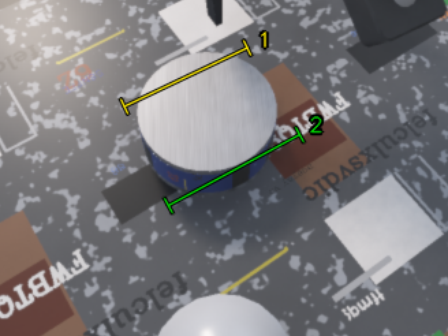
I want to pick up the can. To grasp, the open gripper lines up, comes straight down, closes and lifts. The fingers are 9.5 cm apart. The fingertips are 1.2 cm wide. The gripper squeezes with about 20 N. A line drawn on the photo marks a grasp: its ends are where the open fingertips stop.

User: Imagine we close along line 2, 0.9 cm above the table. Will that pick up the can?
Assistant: No.
